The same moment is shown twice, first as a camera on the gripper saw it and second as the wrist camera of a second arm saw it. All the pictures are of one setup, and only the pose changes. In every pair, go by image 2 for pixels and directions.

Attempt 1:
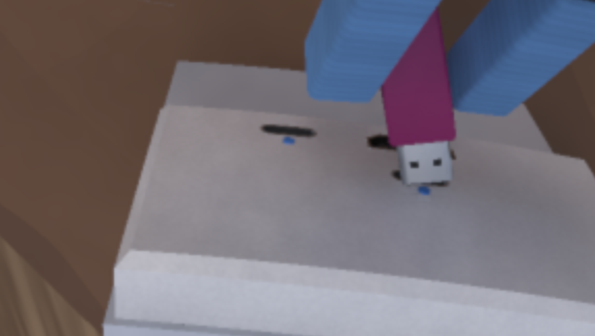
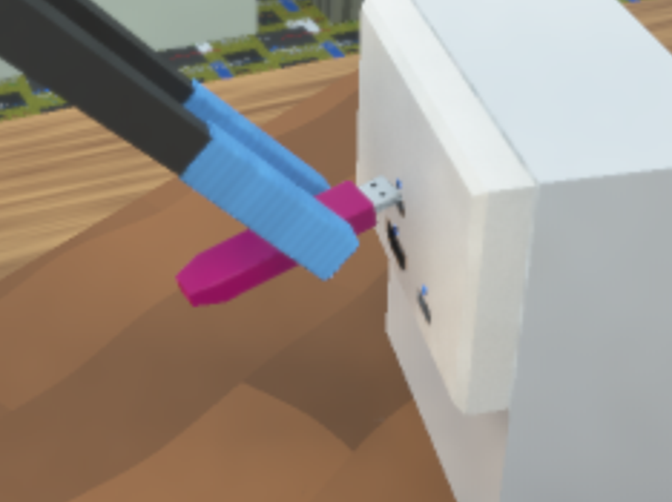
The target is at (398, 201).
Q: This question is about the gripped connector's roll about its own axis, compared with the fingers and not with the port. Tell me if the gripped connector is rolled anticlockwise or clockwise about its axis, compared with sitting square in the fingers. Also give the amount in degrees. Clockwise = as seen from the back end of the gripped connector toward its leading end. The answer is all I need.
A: 14 deg clockwise
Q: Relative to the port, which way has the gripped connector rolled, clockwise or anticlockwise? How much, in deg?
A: 5 deg clockwise
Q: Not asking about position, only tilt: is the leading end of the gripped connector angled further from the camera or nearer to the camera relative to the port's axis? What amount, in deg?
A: 7 deg further
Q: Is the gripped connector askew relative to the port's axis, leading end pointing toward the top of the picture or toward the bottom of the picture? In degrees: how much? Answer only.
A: 19 deg up
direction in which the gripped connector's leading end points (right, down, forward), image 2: [0.85, -0.43, 0.30]
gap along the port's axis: 1.4 mm

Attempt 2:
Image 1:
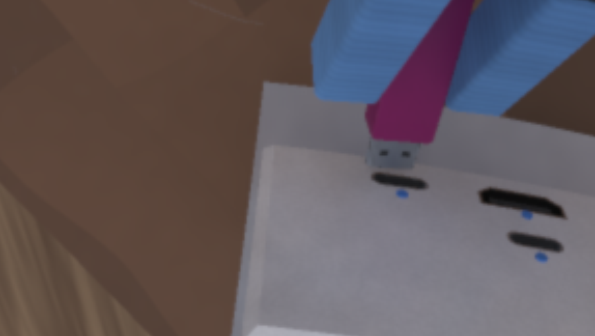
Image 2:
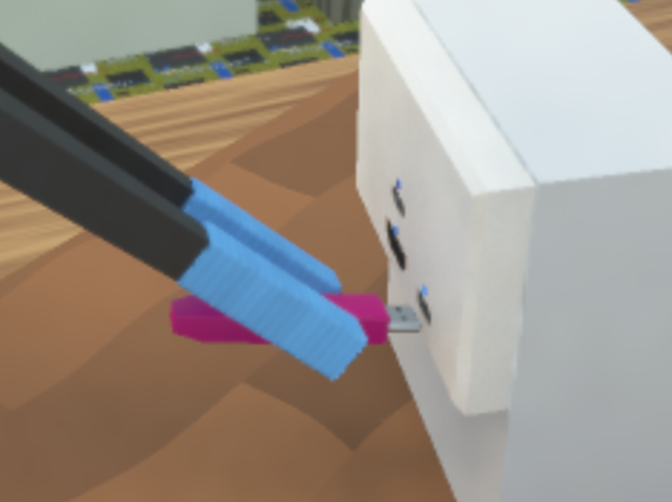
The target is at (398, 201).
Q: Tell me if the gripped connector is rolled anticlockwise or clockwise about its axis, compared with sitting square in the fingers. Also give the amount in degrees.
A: 0 deg
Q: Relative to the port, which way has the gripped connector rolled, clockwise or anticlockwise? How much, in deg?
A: 9 deg anticlockwise
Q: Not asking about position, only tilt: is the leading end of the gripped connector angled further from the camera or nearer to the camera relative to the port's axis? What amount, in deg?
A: 4 deg further
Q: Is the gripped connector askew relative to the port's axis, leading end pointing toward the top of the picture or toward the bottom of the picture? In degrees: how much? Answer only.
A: 8 deg down
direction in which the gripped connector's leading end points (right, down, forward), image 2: [0.97, 0.03, 0.26]
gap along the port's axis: 2.3 mm

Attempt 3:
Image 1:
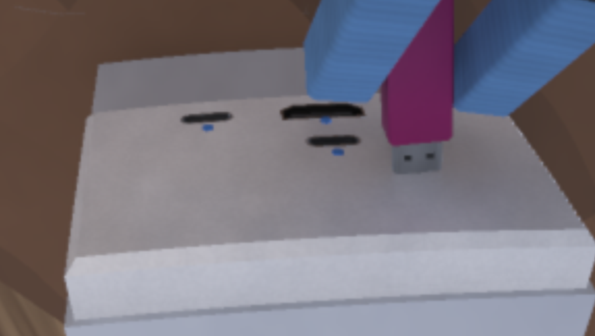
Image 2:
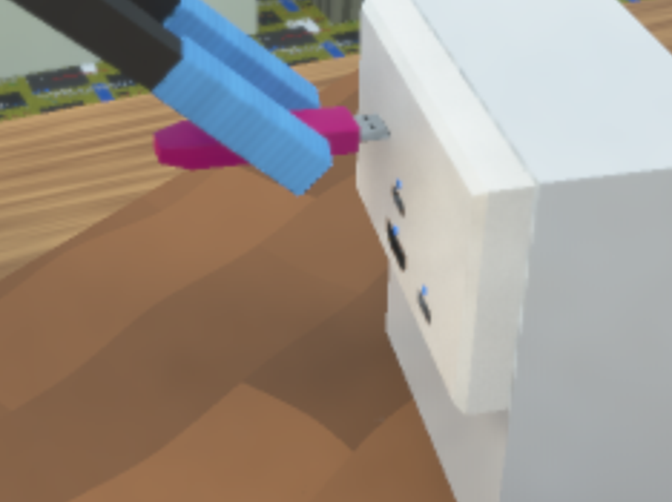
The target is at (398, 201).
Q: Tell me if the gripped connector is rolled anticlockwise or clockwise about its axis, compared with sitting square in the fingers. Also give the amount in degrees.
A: 1 deg clockwise
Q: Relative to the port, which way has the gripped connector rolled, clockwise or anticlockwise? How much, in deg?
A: 1 deg clockwise
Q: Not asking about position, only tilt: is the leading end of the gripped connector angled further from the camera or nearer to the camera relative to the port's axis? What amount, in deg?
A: 7 deg further
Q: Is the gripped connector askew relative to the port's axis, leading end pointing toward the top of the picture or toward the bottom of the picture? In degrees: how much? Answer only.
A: 0 deg
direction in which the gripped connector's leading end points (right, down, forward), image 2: [0.94, -0.11, 0.31]
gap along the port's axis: 0.6 mm

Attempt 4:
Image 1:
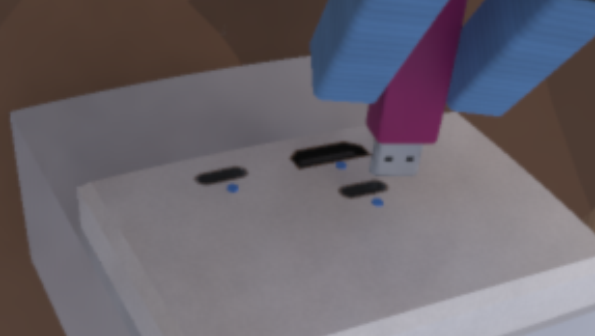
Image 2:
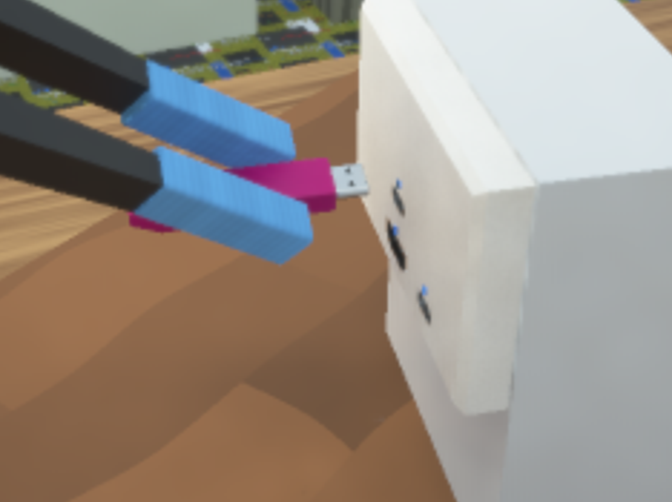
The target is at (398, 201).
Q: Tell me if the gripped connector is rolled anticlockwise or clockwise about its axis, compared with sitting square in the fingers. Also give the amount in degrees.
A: 7 deg anticlockwise
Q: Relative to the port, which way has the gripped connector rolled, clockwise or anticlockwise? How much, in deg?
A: 15 deg clockwise
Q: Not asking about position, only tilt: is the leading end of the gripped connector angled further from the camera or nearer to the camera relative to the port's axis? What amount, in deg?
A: 3 deg nearer
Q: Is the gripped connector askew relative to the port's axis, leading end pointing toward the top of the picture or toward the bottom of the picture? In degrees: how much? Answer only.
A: 1 deg up
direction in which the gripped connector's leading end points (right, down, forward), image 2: [0.98, -0.13, 0.14]
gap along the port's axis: 7.2 mm

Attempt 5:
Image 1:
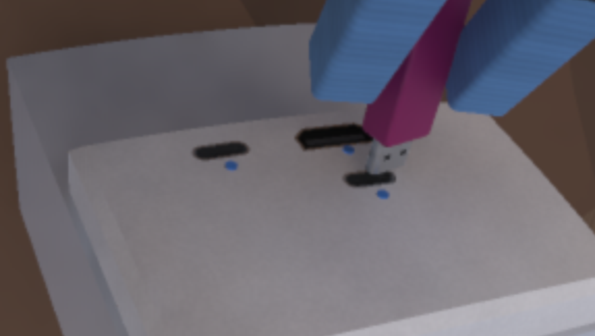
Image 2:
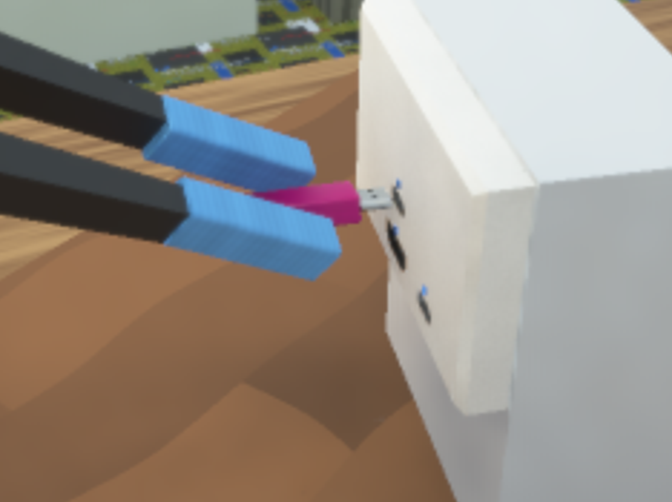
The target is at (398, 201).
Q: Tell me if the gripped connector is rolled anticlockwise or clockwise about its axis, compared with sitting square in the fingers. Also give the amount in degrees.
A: 31 deg anticlockwise
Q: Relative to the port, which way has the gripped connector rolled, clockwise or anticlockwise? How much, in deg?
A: 13 deg anticlockwise
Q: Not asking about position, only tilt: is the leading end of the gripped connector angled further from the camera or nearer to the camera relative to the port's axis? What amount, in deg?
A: 1 deg nearer
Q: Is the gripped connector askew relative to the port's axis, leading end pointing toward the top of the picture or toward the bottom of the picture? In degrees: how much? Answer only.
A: 1 deg up
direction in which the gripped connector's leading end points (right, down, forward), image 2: [0.98, -0.13, 0.17]
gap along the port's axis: 1.5 mm
